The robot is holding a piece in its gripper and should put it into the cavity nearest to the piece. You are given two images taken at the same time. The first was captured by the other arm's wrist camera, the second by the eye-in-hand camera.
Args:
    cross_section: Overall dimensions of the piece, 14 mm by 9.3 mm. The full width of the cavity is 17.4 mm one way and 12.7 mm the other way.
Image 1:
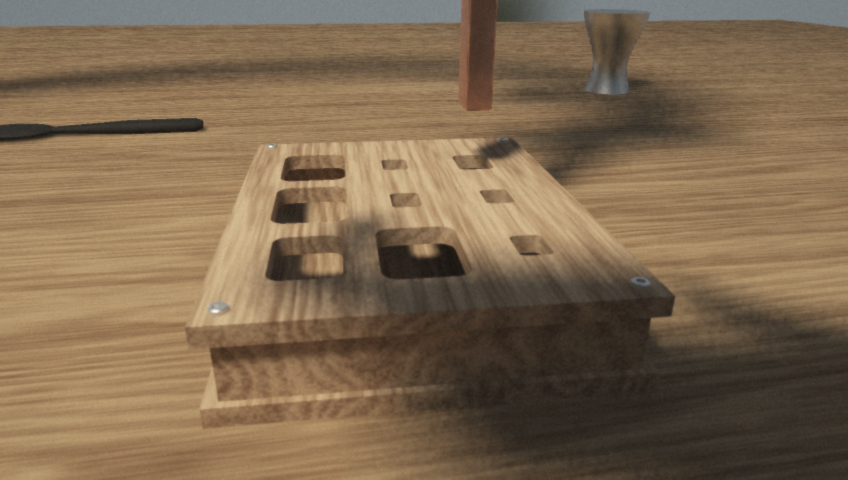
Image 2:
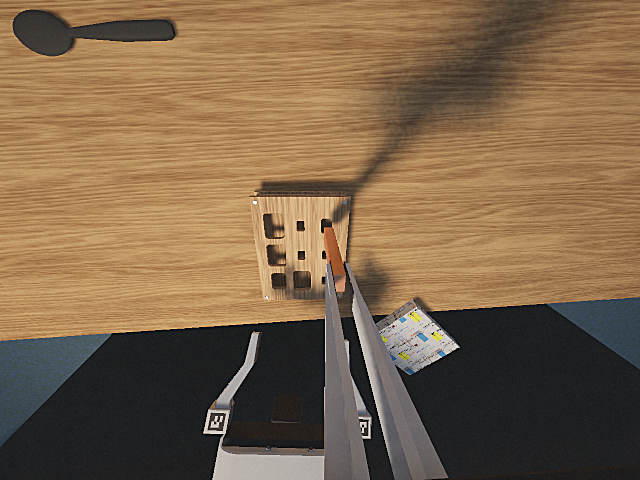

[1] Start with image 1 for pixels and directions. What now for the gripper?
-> It's lined up and straight, so push it straight in.

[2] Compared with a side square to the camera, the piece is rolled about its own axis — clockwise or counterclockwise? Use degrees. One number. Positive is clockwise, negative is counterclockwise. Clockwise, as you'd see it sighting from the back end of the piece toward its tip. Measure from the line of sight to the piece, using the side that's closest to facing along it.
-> -13
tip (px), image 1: [474, 106]
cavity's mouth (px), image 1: [472, 161]
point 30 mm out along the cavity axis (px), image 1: [475, 77]
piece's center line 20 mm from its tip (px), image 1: [477, 47]
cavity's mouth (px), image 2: [326, 226]
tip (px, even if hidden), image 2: [328, 233]
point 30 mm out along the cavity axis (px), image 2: [329, 238]
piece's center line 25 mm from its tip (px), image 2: [330, 245]
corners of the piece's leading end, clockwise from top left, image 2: [324, 227], [332, 227], [332, 239], [324, 239]
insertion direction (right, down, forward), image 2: [-0.05, -0.44, 0.90]
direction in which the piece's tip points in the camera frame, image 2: [-0.05, -0.44, 0.90]
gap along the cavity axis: 20.0 mm
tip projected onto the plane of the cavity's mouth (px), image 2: [326, 226]
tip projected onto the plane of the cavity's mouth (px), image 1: [472, 161]

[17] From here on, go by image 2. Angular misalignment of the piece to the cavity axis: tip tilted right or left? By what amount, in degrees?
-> 0°
